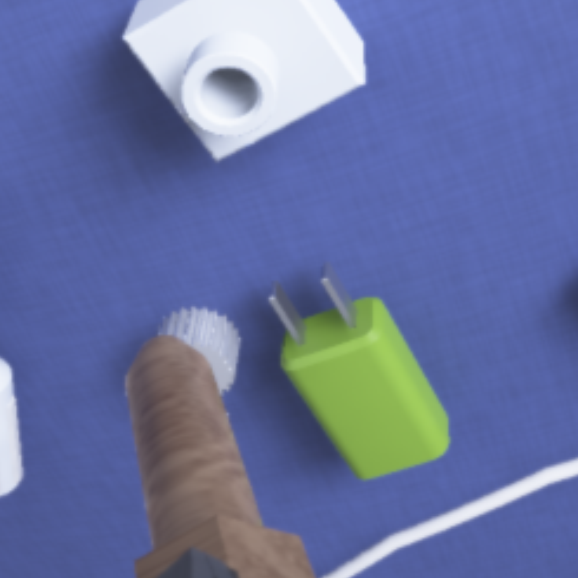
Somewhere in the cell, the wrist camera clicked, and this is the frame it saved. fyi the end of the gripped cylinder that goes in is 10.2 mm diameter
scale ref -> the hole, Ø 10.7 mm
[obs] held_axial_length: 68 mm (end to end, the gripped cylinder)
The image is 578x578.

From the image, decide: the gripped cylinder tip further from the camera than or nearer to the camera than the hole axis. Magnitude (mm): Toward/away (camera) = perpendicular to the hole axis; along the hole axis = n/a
nearer, 3 mm
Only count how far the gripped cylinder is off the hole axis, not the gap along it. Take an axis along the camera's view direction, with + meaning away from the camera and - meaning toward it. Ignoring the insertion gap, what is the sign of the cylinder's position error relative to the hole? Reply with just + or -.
-
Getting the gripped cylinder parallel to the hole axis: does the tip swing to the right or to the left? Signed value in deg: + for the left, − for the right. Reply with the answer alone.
-13
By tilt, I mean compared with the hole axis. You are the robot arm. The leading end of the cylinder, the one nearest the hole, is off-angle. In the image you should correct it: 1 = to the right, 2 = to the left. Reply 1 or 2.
1
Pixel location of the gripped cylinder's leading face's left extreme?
(138, 354)
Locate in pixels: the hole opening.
(228, 96)
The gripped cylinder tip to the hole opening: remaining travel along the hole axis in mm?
72 mm
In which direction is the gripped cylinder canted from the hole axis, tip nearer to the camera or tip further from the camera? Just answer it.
further
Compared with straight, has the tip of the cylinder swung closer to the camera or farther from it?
farther
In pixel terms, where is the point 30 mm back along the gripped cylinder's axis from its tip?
(199, 502)
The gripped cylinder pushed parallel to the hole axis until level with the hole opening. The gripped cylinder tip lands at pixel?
(226, 79)
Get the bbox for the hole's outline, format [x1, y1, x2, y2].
[199, 70, 257, 121]
